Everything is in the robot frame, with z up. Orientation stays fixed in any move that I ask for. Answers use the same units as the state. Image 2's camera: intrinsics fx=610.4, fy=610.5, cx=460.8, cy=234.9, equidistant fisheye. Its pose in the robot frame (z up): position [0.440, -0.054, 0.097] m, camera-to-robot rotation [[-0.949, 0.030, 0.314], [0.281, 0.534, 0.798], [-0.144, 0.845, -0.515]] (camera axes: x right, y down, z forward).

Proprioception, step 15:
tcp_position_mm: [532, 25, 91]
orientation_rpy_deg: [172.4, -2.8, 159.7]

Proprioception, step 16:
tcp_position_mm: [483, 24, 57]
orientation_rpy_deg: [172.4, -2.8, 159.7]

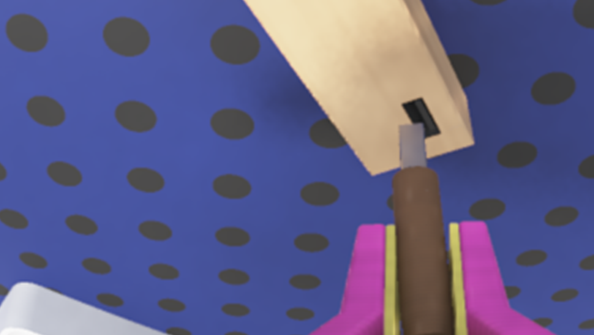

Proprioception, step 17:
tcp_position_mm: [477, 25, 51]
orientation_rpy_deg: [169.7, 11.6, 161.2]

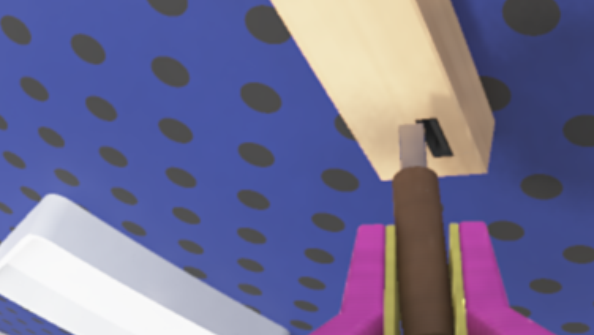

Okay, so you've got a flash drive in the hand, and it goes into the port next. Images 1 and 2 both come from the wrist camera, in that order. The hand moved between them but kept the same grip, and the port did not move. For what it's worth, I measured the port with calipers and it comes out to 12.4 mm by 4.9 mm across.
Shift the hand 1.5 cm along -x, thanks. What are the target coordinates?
[462, 25, 51]
